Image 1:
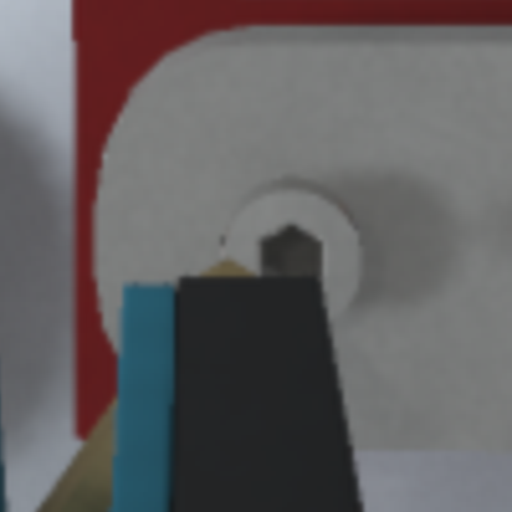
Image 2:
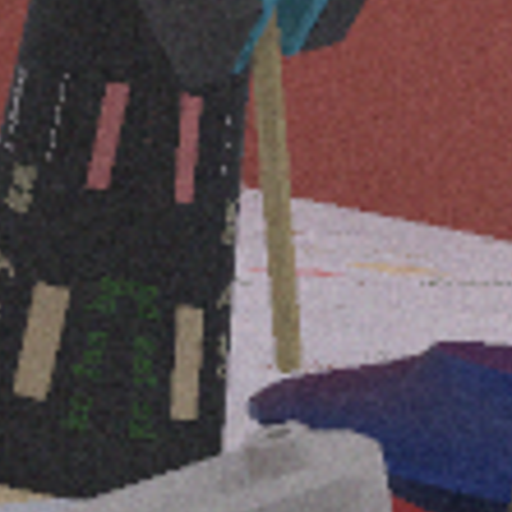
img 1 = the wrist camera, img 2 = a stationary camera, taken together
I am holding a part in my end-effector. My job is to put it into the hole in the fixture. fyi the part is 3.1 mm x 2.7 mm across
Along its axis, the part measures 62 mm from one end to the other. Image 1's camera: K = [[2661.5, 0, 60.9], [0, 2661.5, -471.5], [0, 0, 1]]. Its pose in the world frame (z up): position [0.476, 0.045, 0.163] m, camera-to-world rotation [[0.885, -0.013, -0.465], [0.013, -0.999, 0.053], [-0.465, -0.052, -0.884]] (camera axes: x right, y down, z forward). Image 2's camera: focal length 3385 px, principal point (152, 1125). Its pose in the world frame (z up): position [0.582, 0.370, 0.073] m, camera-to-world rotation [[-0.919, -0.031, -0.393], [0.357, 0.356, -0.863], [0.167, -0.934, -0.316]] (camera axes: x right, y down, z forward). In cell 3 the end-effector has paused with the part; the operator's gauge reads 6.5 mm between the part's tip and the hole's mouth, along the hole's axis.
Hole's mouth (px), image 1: (292, 260)
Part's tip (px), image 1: (229, 287)
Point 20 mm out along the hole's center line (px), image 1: (299, 350)
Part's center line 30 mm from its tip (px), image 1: (128, 446)
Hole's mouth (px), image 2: (274, 434)
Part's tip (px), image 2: (289, 370)
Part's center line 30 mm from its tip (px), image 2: (268, 98)
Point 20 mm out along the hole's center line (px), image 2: (239, 262)
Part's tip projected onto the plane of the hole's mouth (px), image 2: (300, 425)
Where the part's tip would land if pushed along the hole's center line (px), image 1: (230, 260)
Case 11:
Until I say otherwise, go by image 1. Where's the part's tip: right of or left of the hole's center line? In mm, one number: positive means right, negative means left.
-3.4
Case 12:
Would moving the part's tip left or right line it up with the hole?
Right
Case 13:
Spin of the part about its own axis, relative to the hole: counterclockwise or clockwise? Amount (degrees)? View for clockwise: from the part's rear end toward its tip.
0 deg
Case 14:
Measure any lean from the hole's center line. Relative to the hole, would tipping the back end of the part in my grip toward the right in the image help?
Yes
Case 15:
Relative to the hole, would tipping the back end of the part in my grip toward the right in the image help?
Yes
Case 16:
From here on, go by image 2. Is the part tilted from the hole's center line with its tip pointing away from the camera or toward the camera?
Toward
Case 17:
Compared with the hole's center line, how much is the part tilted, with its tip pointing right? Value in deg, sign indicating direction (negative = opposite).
-7
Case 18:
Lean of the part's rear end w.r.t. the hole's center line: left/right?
Right
